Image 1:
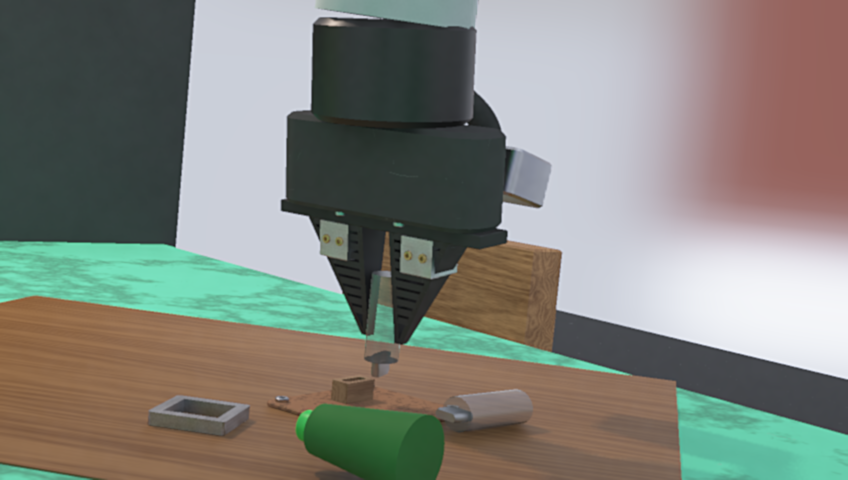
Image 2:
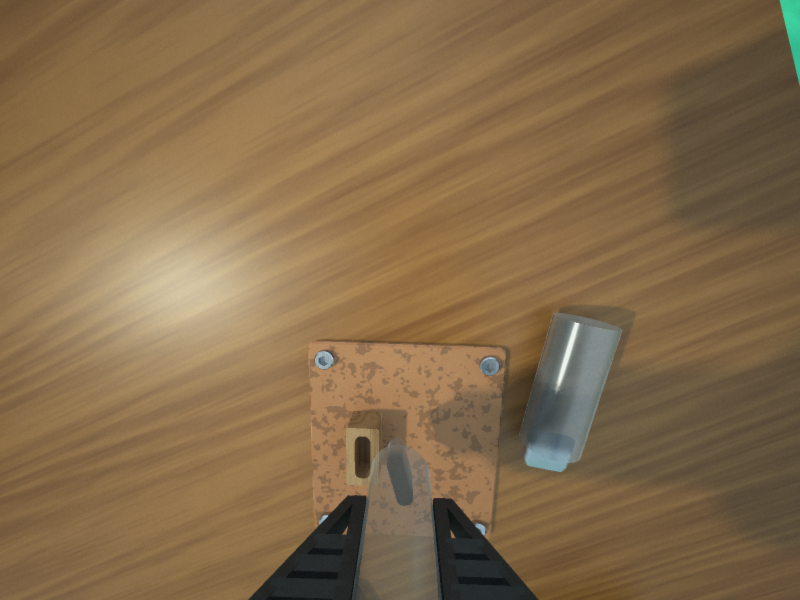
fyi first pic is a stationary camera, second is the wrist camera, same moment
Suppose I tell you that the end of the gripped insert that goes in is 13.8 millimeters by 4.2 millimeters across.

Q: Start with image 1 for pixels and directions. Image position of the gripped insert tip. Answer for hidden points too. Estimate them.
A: (379, 374)
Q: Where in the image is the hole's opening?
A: (353, 379)
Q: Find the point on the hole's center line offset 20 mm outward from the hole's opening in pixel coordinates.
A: (357, 336)
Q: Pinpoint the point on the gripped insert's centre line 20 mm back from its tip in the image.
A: (383, 332)
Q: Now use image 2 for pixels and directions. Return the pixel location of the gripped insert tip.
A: (400, 456)
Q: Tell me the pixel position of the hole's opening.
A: (362, 457)
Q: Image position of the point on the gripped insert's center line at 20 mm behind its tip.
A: (399, 516)
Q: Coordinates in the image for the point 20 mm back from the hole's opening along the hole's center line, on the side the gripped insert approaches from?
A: (349, 513)
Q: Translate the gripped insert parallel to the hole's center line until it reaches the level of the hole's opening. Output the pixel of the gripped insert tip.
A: (401, 447)
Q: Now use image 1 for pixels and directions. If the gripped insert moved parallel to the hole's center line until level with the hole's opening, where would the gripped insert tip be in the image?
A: (378, 383)
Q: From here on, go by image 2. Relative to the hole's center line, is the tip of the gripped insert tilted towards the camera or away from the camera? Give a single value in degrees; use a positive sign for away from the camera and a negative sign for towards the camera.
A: -1
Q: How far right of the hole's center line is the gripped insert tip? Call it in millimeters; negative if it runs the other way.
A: 11
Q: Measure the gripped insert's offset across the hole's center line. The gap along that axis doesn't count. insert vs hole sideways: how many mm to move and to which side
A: 11 mm, left
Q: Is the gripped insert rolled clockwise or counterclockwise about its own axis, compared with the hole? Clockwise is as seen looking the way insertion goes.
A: Counterclockwise
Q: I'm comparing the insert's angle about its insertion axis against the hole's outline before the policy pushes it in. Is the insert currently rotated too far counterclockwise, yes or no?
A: Yes.
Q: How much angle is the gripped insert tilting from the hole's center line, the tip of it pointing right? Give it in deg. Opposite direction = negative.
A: -2
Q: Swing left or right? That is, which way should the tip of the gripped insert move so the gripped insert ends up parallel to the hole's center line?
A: Right
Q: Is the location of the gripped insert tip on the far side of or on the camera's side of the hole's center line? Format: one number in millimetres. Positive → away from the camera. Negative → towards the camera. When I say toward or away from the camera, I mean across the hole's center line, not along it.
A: -6
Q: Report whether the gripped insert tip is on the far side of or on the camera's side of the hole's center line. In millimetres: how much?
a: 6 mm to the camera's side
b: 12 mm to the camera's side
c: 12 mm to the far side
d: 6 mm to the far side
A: a
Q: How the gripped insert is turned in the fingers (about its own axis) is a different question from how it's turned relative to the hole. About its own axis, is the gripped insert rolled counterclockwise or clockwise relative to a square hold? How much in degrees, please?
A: 15° counterclockwise
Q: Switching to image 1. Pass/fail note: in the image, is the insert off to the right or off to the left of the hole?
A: Off to the right
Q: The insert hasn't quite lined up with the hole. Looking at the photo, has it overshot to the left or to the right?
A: It has overshot to the right.
